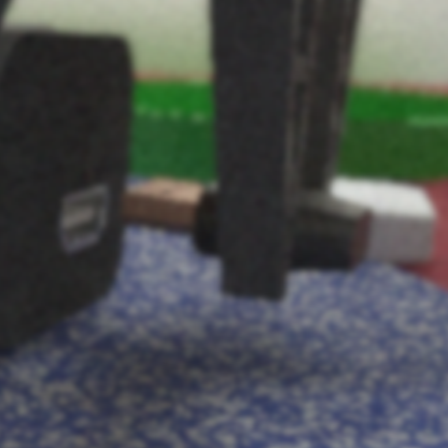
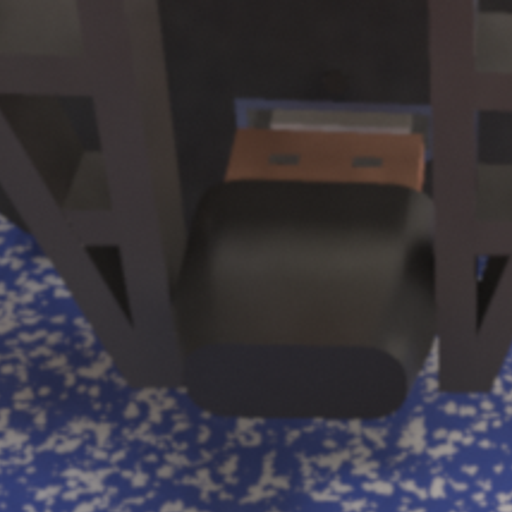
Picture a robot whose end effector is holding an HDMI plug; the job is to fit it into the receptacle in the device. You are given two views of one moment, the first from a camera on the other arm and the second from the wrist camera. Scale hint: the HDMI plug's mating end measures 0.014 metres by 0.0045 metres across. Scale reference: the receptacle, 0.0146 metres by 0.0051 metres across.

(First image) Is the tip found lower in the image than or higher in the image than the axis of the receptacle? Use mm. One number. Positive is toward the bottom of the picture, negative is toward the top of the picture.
-3

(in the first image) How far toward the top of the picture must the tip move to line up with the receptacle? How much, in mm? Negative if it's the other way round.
-3

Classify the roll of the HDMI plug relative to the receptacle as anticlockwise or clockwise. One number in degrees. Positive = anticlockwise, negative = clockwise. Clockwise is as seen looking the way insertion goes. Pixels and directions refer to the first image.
0

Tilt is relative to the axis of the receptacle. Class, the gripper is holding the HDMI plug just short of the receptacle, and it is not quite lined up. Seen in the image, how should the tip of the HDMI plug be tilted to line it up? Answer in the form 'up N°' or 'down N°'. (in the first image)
down 3°

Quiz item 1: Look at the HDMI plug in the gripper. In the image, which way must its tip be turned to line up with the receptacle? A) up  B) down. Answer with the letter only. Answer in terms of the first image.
B
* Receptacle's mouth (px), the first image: [84, 218]
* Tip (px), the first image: [138, 203]
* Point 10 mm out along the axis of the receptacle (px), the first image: [163, 227]
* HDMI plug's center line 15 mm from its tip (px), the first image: [260, 222]
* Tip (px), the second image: [332, 153]
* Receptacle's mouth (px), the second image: [340, 138]
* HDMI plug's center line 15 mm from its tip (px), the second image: [313, 272]
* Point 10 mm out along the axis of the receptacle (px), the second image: [329, 204]
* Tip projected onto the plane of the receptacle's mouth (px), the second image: [340, 111]
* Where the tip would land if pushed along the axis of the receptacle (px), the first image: [85, 197]
